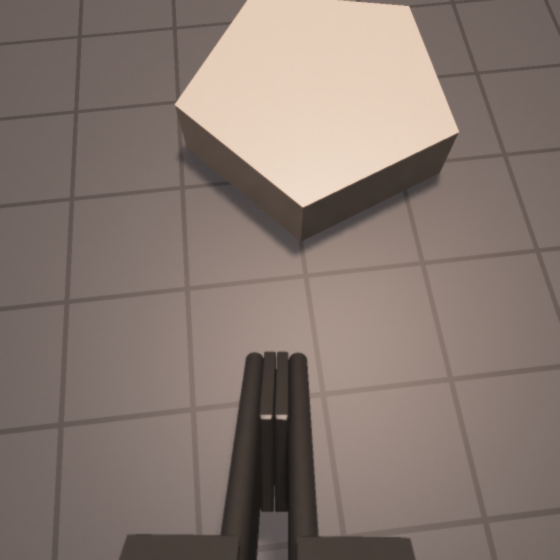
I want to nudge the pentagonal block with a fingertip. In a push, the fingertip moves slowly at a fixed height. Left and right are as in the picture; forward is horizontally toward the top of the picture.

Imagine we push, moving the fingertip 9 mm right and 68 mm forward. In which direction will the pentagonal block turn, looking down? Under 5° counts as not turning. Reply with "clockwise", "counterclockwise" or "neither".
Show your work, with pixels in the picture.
The push goes from (276, 394) to (311, 142).
In the picture, it goes mostly up.
The center of mass is at (317, 105).
The push's line passes through the center of mass.
Pushing up, through the center of mass, slides it with almost no turn.
Answer: neither

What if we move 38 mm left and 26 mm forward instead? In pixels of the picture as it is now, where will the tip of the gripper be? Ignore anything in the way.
(116, 284)
